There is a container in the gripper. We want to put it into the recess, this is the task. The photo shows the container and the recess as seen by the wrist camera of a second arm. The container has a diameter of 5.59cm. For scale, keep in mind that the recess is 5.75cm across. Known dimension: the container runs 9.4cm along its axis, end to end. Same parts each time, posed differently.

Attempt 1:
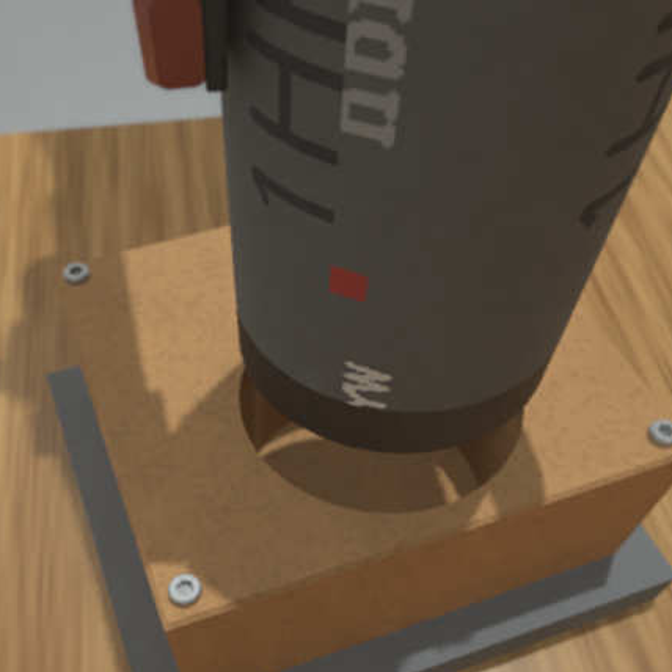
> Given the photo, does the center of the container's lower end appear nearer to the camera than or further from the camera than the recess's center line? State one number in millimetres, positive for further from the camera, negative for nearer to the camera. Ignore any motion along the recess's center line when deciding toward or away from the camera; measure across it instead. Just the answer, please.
0
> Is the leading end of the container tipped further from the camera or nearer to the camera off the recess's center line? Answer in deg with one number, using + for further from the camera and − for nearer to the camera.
0
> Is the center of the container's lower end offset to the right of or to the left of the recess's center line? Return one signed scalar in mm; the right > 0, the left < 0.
0
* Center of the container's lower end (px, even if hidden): (390, 338)

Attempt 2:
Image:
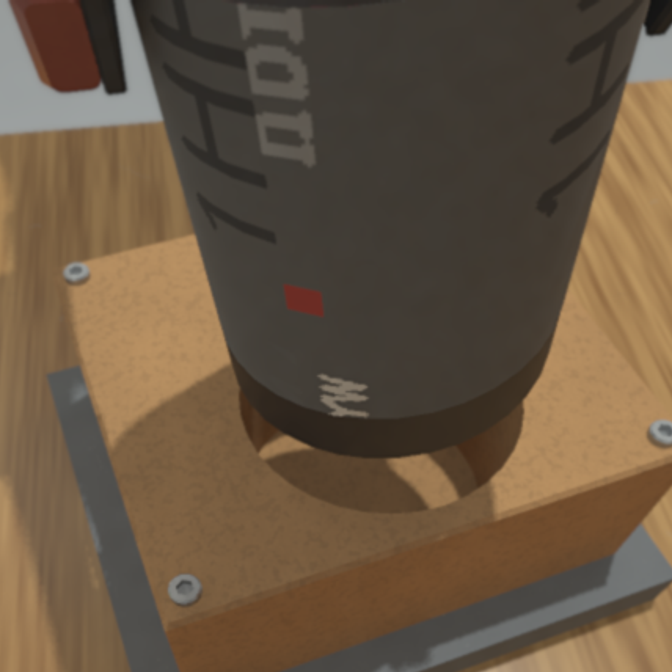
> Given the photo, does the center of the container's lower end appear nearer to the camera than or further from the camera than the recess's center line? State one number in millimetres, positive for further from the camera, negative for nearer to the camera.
-3
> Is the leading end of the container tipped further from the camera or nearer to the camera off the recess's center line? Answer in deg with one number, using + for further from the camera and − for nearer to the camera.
3
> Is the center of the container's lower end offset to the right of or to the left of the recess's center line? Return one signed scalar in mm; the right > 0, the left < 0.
-1
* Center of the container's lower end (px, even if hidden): (385, 335)

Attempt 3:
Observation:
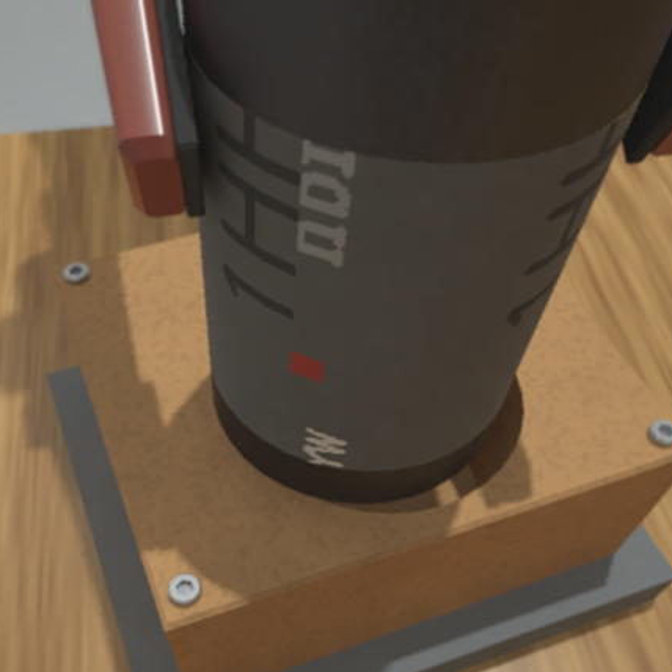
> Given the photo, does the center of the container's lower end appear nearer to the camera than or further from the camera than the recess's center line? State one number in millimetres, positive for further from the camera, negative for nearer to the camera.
-2
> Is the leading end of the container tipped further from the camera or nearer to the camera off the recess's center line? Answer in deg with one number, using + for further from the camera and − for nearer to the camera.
0
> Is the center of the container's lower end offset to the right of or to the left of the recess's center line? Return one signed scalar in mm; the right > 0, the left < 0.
-6
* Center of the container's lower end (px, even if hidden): (351, 392)

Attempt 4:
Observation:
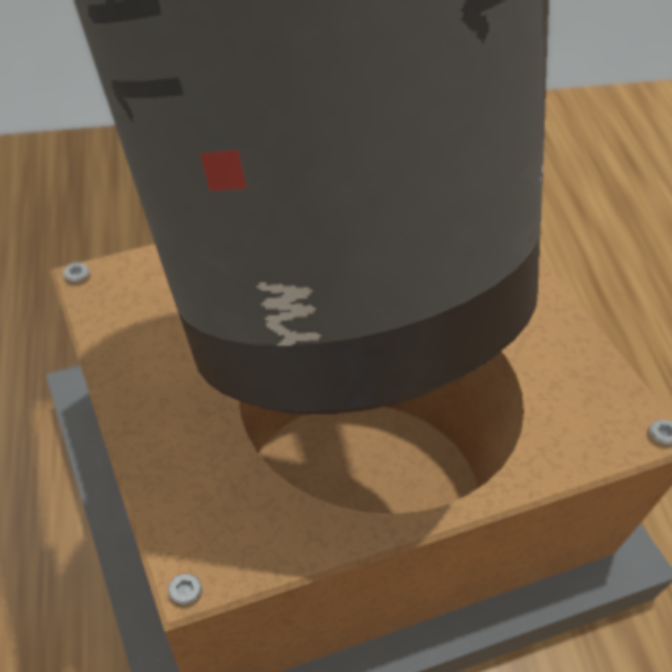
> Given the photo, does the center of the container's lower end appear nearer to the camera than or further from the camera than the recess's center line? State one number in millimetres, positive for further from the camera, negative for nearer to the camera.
-9
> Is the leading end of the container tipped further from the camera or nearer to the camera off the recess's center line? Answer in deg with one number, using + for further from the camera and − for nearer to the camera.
-14
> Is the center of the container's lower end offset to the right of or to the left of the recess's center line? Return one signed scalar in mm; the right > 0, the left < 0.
-6
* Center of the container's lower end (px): (358, 323)

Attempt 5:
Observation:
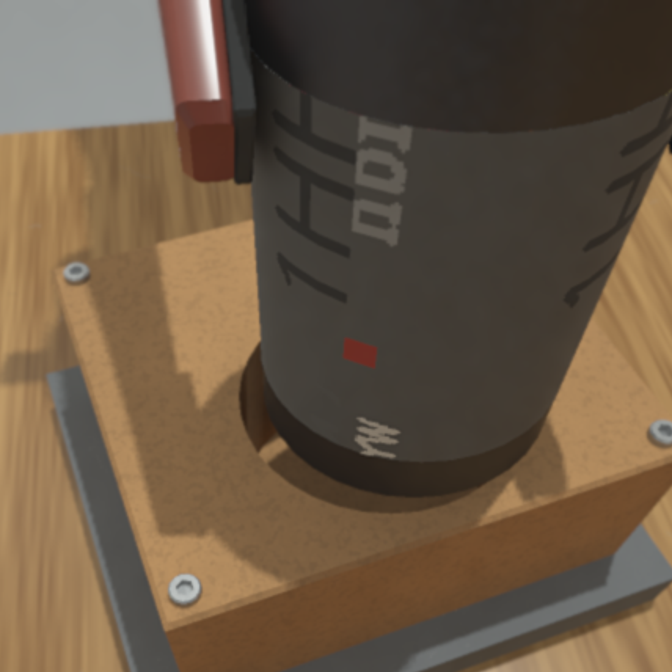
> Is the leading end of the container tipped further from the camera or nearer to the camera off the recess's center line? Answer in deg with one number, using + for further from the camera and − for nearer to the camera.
-2
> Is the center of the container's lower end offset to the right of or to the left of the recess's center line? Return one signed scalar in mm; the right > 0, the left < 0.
4
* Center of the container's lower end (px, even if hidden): (402, 390)

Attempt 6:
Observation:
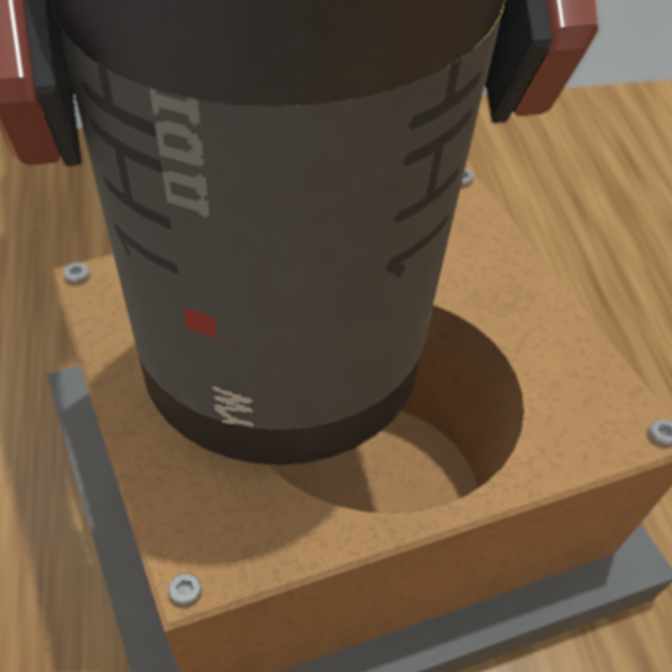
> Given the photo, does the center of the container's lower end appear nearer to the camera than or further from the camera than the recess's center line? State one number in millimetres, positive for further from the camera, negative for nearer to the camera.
5
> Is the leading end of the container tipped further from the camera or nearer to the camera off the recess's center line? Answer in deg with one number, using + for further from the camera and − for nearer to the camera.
0
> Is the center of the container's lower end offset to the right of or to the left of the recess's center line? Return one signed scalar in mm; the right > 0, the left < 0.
-21
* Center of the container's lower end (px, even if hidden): (279, 360)

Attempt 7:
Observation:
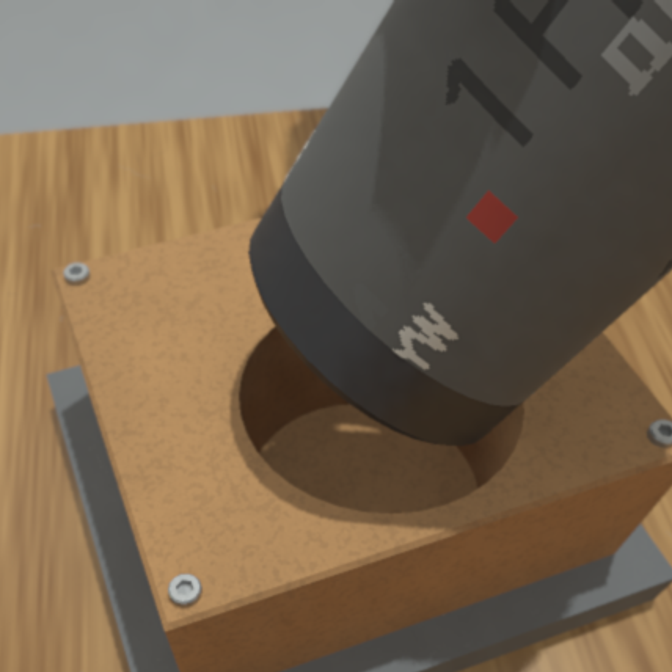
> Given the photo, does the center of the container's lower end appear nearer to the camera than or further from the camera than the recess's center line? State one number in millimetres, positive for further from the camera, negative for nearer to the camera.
1
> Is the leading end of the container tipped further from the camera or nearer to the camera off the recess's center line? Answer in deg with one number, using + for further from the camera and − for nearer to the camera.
-17
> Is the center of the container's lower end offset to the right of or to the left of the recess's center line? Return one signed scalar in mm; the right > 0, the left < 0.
-3
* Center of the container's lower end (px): (372, 334)

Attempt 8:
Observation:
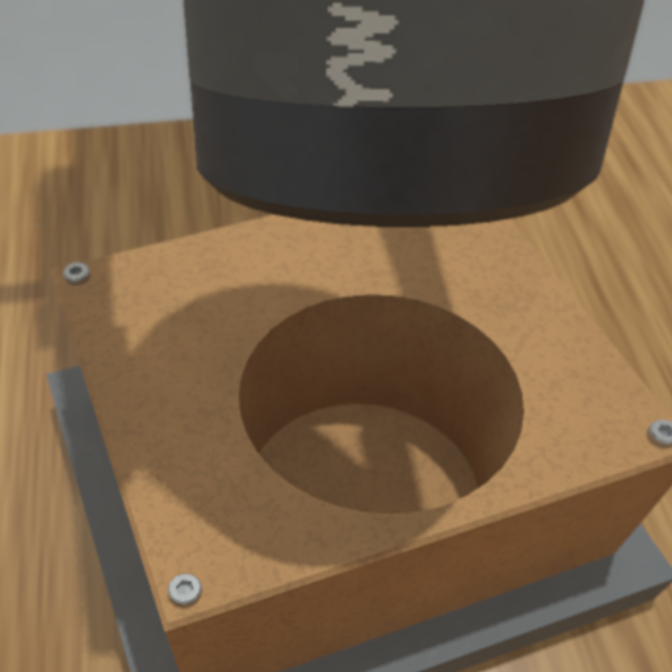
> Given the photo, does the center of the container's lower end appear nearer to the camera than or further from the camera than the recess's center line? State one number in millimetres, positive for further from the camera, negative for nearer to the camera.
-1
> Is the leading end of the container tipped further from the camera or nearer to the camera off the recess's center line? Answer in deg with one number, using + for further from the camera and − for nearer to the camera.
-20
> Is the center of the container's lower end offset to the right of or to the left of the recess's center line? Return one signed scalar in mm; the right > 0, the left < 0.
-4
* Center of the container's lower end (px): (391, 173)
